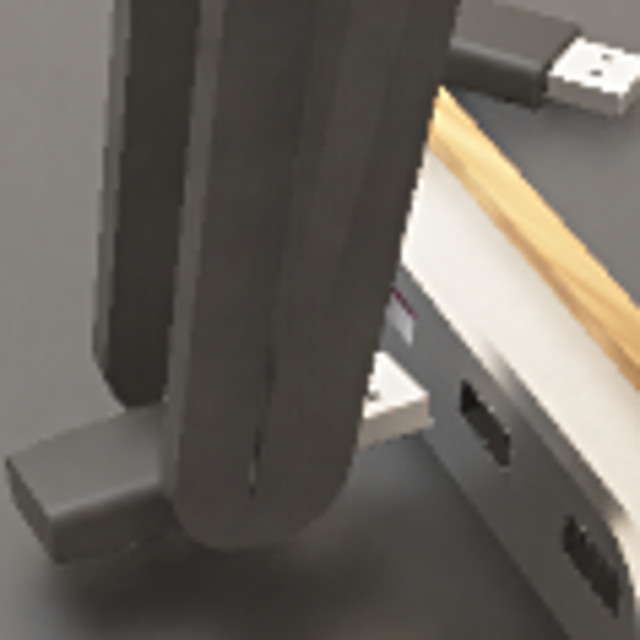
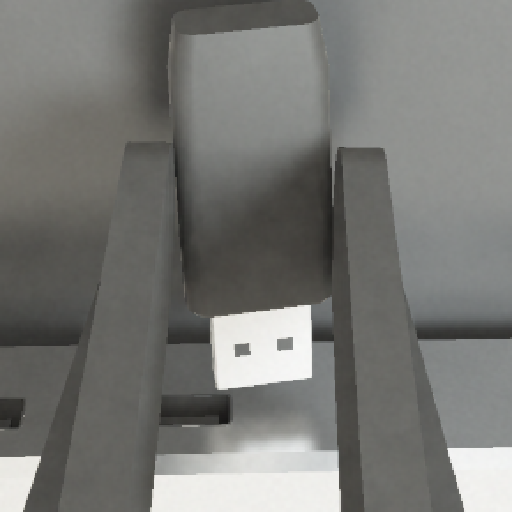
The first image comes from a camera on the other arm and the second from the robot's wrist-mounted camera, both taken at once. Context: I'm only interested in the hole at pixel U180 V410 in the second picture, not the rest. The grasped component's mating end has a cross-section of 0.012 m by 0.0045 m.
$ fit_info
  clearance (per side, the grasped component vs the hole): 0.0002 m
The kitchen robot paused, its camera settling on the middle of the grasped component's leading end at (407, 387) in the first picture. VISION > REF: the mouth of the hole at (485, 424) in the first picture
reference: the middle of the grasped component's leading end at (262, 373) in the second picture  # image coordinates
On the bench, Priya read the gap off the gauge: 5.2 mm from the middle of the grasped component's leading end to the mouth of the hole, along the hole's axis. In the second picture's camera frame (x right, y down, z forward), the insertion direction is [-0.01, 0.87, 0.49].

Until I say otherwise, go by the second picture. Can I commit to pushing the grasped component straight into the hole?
No. Tilt the grasped component's tail end 2° to the right and 6° nearer to the camera, pivoting on its tip. Turn it 8° clockwise, as seen from its tail end. Shift the grasped component 10 mm to the left and 1 mm nearer to the camera. Then guide it straight in.

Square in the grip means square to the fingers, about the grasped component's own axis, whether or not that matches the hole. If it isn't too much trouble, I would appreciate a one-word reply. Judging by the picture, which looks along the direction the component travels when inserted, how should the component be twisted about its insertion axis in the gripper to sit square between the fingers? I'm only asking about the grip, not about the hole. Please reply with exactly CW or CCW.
CW

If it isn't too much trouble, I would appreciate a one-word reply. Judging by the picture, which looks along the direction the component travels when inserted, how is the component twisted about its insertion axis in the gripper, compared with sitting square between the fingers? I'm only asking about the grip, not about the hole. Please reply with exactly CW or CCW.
CCW

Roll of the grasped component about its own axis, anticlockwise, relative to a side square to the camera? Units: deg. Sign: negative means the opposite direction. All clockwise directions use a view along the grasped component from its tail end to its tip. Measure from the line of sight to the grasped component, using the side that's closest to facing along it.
7

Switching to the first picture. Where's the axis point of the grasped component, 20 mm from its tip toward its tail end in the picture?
(255, 437)

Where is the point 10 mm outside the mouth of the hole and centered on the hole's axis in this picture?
(407, 441)

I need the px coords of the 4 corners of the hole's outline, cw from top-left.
(464, 377), (512, 439), (506, 473), (459, 410)

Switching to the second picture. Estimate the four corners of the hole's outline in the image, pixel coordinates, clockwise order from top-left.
(132, 397), (230, 395), (230, 424), (129, 426)

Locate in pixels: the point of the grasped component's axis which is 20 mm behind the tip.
(256, 236)

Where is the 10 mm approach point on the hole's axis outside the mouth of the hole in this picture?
(178, 350)

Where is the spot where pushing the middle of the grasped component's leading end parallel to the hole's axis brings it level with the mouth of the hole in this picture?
(262, 404)

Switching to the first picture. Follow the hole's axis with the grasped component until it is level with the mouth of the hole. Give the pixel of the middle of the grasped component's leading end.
(445, 379)

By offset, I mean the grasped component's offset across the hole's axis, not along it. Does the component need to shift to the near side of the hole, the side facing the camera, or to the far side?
near

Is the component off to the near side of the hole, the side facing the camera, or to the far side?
far

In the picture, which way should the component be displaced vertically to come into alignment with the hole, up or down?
Down
